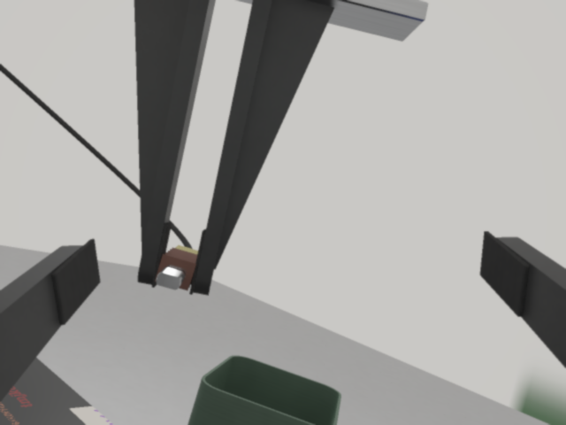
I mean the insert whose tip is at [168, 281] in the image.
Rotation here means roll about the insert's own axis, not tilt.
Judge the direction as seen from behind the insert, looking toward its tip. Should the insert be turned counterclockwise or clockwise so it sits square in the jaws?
clockwise
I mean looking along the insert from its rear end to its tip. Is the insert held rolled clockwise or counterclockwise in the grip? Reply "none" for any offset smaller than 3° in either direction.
counterclockwise
